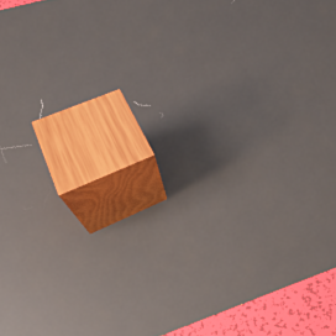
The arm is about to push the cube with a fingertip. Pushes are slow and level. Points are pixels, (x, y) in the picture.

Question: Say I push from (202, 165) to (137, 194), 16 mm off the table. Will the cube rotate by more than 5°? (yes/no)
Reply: yes

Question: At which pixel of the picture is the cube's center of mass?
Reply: (104, 163)

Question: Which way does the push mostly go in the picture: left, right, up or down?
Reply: left
